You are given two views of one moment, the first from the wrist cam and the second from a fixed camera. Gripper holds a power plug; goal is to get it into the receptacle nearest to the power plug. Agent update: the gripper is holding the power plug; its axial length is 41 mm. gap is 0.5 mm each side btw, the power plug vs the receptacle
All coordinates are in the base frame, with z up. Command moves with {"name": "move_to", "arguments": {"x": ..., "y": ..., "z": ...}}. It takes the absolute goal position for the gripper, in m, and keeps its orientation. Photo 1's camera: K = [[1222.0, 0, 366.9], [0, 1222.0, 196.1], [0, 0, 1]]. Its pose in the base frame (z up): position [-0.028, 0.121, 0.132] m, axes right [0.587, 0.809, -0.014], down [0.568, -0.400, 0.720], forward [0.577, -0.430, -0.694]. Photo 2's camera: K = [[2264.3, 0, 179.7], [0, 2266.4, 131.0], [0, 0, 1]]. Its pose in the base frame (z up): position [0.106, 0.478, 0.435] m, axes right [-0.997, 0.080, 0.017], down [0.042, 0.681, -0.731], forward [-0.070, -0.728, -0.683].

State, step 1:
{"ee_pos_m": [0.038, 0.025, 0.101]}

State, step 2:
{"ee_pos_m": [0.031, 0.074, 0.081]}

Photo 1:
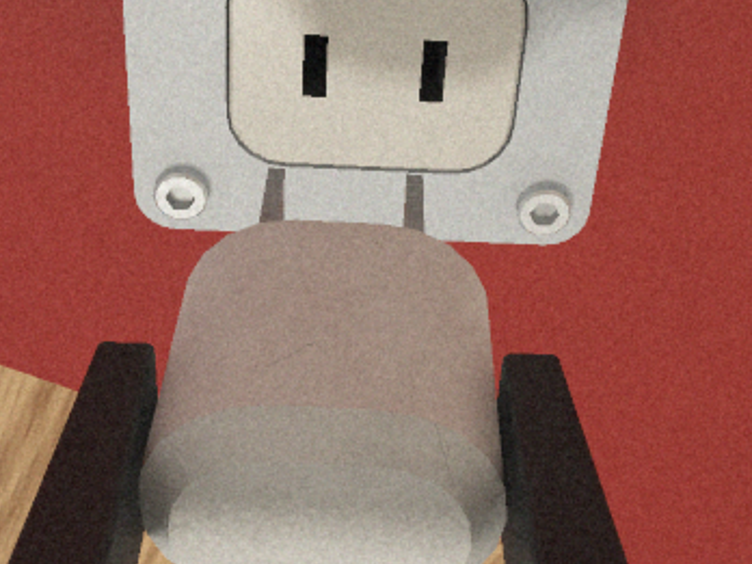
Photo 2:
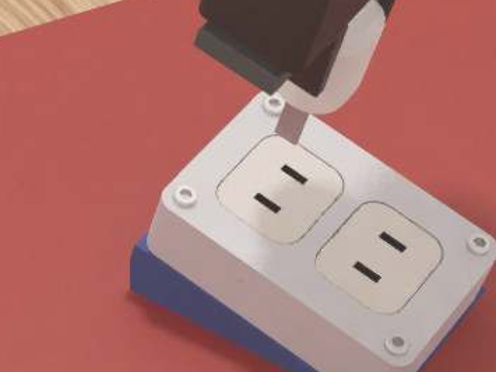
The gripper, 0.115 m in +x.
{"name": "move_to", "arguments": {"x": 0.146, "y": 0.074, "z": 0.081}}
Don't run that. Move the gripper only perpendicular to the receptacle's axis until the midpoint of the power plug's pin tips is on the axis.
{"name": "move_to", "arguments": {"x": 0.031, "y": 0.078, "z": 0.080}}
